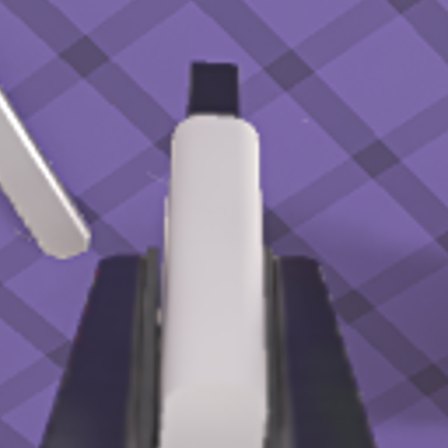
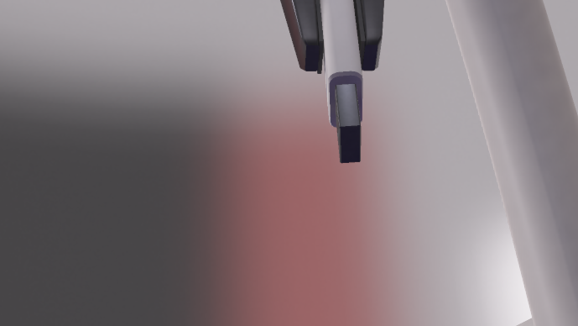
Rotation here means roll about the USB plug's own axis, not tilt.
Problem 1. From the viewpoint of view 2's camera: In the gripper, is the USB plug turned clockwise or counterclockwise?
Counterclockwise
